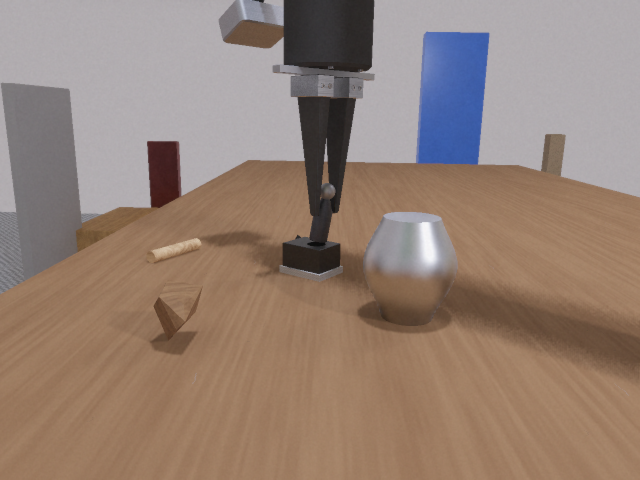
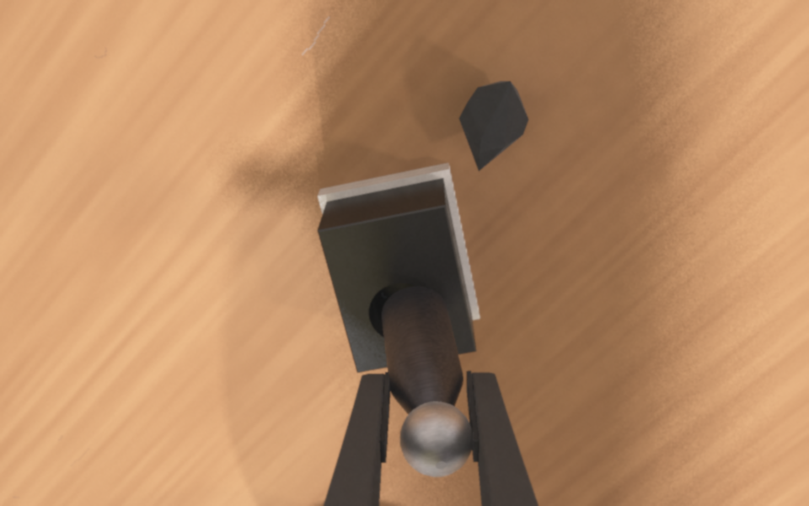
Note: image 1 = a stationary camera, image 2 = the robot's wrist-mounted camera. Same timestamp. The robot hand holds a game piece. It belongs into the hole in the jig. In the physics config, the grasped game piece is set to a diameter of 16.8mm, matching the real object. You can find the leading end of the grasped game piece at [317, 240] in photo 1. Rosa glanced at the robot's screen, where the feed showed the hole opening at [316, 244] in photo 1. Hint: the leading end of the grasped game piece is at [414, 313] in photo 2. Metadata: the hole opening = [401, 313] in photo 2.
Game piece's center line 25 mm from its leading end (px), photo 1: [322, 213]
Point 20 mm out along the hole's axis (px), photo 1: [316, 222]
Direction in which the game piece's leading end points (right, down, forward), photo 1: [-0.18, 0.95, 0.25]
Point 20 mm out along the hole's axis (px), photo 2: [400, 352]
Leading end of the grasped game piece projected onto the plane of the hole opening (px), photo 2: [414, 308]
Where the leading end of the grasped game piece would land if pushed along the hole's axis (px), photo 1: [317, 243]

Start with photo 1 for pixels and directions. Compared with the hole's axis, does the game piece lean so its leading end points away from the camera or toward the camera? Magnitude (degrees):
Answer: 1° away

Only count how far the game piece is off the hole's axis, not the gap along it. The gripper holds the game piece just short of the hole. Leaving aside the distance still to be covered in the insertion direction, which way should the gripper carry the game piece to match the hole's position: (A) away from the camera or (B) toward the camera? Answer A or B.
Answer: B

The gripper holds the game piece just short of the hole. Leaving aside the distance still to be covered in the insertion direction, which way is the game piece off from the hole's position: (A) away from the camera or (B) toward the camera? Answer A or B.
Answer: A
